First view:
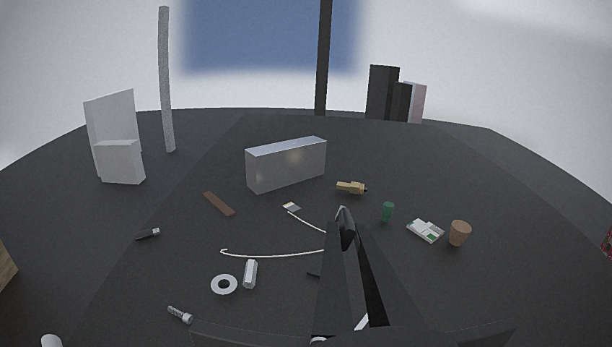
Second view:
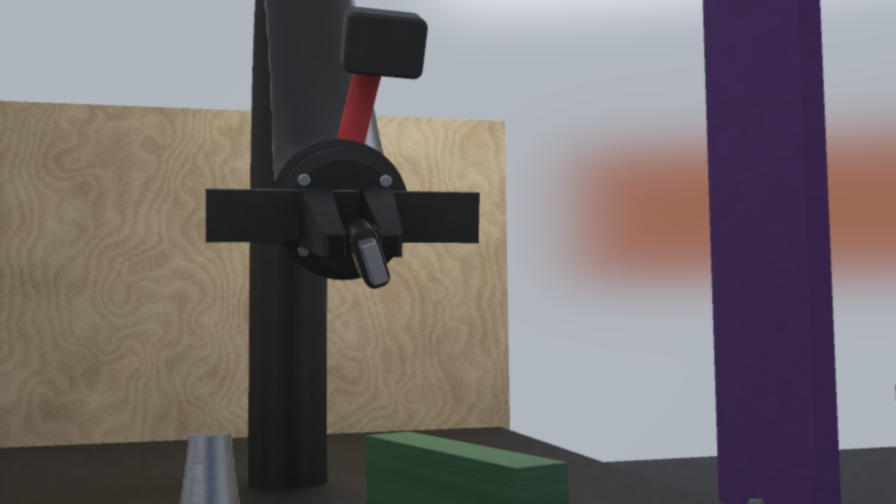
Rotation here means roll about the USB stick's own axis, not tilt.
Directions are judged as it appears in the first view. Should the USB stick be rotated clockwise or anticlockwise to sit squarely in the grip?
anticlockwise
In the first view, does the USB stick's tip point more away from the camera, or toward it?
away
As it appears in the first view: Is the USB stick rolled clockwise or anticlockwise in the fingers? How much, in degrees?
19° clockwise
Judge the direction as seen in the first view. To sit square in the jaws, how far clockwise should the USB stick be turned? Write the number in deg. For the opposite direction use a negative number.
-19
